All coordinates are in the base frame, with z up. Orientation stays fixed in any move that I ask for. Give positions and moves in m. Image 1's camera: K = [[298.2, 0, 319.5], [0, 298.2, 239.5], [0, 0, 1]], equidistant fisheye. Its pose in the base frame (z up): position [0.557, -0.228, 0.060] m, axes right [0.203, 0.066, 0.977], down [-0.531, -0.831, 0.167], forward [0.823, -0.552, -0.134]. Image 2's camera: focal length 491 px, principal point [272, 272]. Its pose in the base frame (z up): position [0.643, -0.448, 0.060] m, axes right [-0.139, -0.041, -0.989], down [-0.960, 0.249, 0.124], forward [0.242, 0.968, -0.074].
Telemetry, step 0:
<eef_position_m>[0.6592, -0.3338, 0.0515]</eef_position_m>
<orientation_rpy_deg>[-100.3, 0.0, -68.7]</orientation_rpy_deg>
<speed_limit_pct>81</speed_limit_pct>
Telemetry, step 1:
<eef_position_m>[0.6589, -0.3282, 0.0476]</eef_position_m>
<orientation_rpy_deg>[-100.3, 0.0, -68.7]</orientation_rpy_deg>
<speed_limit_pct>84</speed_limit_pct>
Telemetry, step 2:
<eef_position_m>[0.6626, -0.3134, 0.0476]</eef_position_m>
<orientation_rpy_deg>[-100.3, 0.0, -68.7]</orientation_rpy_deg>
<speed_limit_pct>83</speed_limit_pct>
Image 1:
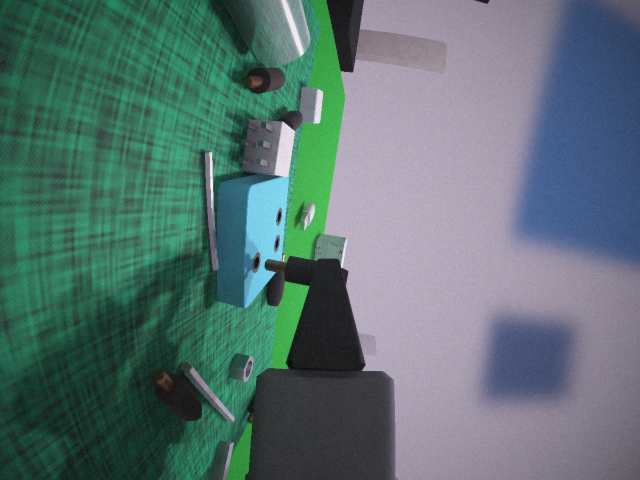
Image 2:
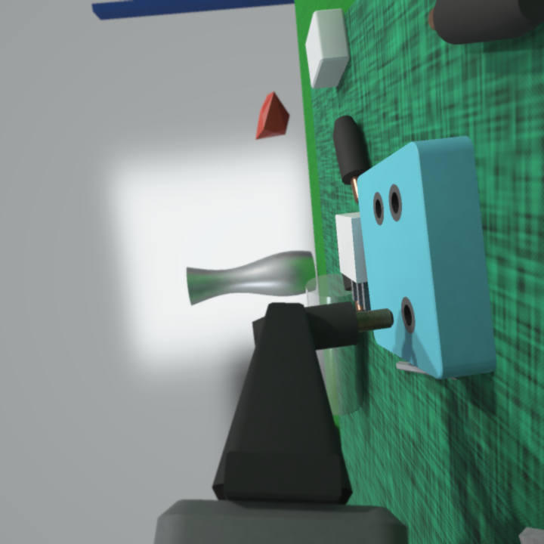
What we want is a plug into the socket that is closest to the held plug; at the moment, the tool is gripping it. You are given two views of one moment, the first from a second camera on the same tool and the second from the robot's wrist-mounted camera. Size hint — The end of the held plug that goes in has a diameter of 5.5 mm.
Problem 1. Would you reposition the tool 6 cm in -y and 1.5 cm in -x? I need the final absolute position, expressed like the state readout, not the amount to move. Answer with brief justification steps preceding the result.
Now at [0.6626, -0.3134, 0.0476]
Move by [-0.0150, -0.0600, 0.0000]
x: 0.6626 - 0.0150 = 0.6476
y: -0.3134 - 0.0600 = -0.3734
z: 0.0476 + 0.0000 = 0.0476
So: [0.6476, -0.3734, 0.0476]
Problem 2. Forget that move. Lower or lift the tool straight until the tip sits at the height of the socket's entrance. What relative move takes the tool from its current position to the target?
[0.0000, 0.0000, -0.0047]
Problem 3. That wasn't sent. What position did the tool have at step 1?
[0.6589, -0.3282, 0.0476]
